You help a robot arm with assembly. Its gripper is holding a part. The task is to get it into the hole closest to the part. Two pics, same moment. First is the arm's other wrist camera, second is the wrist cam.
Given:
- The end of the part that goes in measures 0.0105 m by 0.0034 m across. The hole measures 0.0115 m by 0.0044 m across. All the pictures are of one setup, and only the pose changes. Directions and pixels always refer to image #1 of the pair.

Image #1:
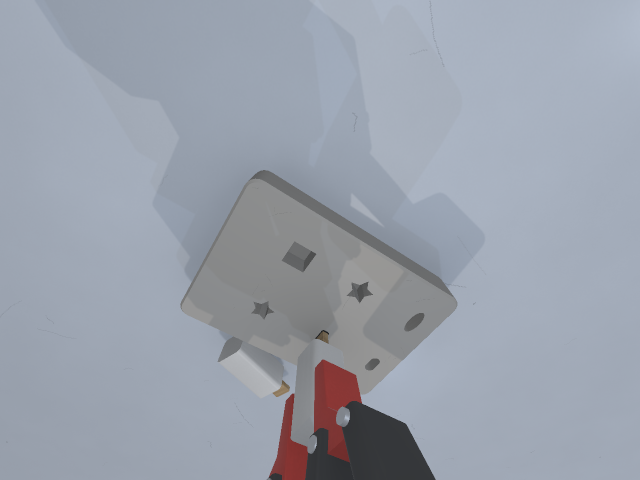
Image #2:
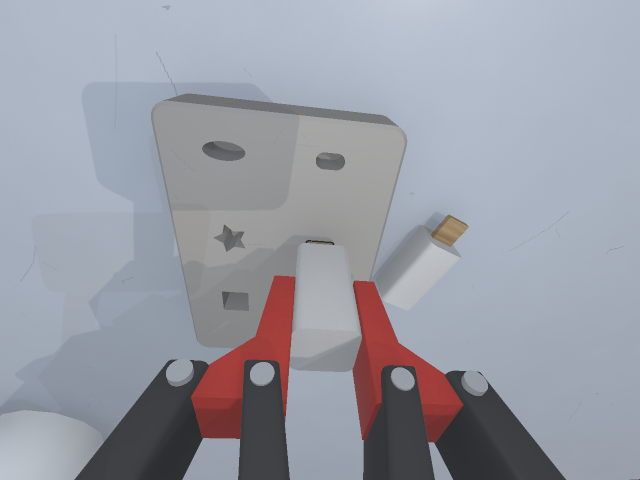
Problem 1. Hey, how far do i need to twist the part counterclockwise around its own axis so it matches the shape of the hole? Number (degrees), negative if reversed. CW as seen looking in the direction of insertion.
0

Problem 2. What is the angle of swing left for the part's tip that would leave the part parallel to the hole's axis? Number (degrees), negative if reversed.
0

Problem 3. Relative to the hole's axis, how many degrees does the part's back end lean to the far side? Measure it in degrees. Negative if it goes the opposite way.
0

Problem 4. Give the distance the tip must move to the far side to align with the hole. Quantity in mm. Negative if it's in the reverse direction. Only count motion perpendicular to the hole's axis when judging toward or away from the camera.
0.0

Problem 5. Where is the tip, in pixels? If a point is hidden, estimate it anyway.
(320, 338)

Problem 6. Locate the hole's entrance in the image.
(320, 338)

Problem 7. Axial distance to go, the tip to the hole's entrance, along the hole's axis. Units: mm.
0.2 mm

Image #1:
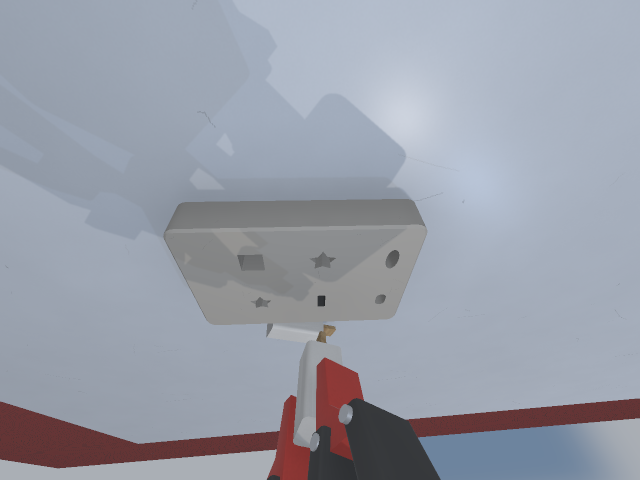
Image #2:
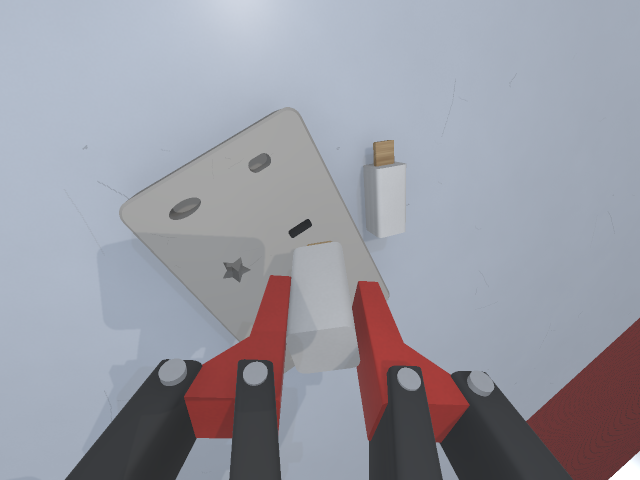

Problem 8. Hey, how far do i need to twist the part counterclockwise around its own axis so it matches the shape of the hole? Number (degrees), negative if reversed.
16

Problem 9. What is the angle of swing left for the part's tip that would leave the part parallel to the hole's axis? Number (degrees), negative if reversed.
2

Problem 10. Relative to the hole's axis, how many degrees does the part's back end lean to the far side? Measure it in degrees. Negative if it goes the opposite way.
-21

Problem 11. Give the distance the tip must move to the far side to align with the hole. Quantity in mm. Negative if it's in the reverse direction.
-1.7

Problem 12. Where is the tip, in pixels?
(320, 338)

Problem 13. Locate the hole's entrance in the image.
(321, 301)

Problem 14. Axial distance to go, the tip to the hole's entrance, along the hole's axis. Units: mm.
21.3 mm

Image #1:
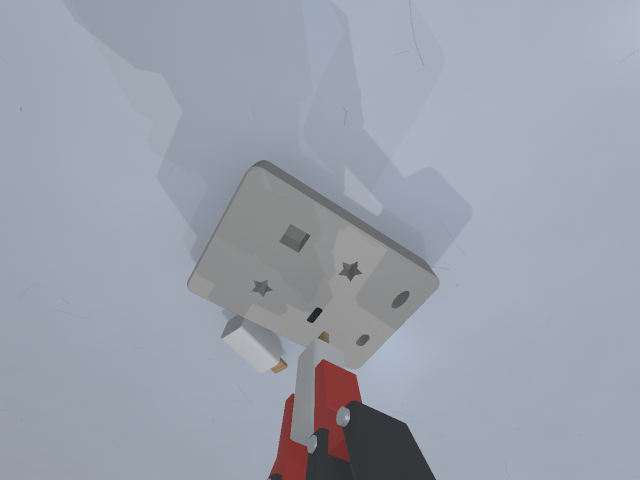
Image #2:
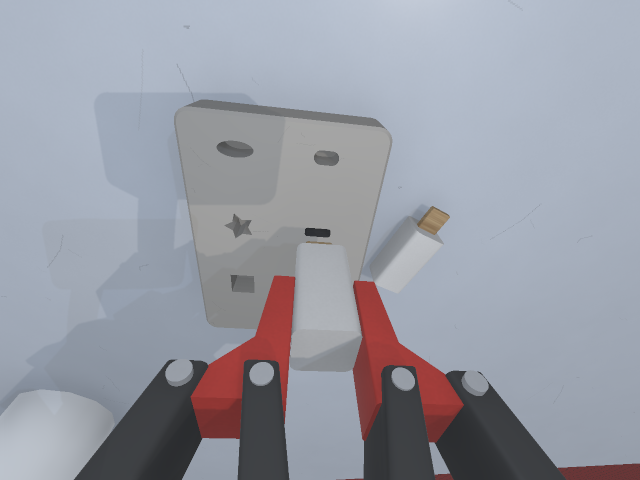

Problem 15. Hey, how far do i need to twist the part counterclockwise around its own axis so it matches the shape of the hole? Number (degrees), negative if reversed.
0

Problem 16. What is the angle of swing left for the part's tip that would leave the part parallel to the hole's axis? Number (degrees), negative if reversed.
1

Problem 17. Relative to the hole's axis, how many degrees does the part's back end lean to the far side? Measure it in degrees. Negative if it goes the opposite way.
0

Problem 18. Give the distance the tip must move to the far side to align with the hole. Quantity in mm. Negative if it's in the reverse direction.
-1.9

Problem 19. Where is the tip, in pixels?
(320, 338)

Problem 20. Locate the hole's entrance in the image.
(314, 315)

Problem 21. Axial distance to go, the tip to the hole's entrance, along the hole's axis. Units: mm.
15.8 mm
